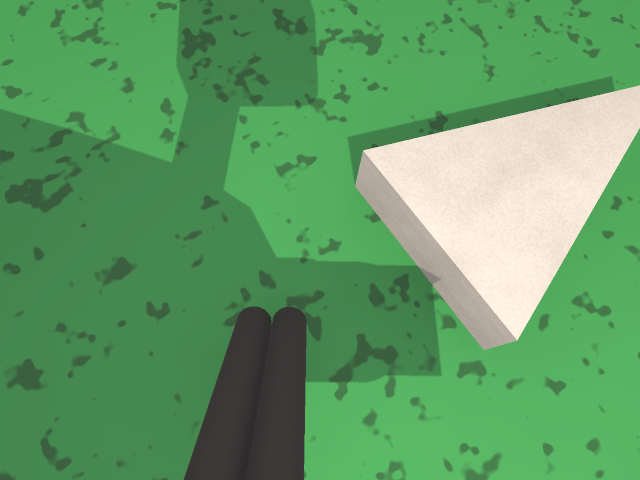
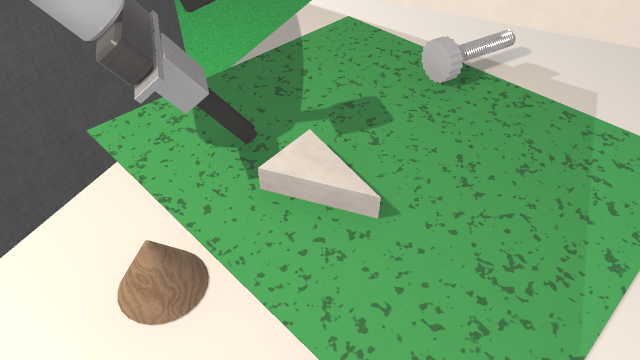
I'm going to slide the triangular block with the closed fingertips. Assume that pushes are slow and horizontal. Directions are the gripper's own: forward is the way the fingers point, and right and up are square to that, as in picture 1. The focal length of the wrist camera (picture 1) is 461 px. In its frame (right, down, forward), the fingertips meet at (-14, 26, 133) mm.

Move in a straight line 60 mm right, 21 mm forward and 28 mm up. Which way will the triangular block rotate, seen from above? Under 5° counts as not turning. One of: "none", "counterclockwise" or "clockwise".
none

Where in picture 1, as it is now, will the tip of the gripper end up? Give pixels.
(465, 219)

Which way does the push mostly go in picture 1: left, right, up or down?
right

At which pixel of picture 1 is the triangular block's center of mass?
(504, 197)

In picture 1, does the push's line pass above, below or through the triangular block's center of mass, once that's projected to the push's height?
Through it

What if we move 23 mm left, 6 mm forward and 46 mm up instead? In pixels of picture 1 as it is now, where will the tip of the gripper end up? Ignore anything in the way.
(187, 163)

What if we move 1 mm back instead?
(271, 330)

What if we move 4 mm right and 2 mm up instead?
(287, 324)
